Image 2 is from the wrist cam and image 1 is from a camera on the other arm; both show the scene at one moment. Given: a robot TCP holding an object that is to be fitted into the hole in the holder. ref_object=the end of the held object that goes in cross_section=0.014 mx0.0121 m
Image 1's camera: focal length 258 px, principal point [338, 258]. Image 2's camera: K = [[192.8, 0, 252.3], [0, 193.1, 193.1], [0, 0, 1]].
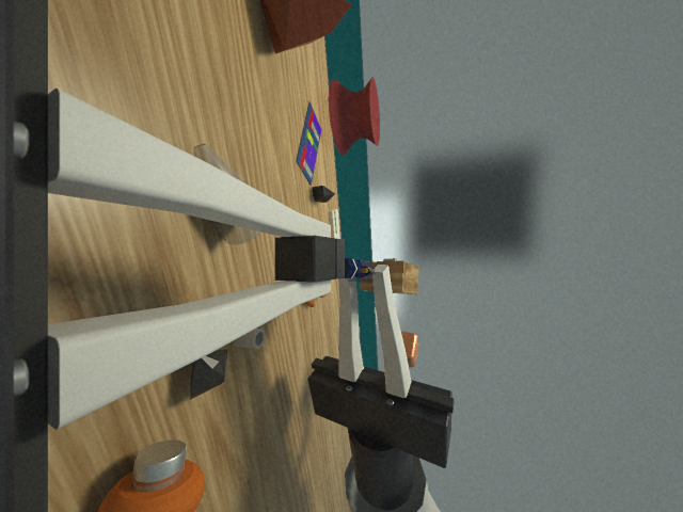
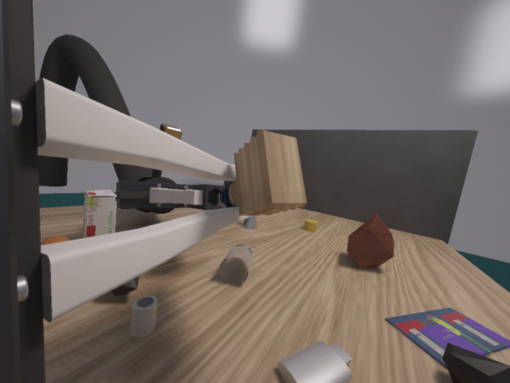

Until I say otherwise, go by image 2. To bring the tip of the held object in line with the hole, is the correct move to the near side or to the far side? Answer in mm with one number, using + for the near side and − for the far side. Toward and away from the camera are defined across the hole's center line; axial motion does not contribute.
-5
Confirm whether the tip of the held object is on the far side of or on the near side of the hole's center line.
near side
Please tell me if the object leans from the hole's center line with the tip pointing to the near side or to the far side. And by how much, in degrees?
10° to the far side
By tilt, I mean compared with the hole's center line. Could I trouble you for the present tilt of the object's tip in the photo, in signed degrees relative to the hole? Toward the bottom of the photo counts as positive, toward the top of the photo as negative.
+13°
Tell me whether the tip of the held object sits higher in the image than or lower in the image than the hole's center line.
lower
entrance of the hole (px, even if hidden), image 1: [326, 258]
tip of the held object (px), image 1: [342, 267]
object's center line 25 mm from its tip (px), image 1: [365, 272]
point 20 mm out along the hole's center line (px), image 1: [342, 258]
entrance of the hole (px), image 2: [215, 197]
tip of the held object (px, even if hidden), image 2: [223, 199]
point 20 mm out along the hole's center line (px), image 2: [228, 197]
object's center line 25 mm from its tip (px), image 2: [238, 192]
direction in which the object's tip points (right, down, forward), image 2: [-0.51, 0.23, 0.83]
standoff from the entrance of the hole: 22 mm
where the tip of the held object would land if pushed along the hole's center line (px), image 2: [210, 199]
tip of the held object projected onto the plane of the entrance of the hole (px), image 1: [323, 268]
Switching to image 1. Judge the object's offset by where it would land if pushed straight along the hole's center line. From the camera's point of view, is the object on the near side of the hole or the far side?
The far side.
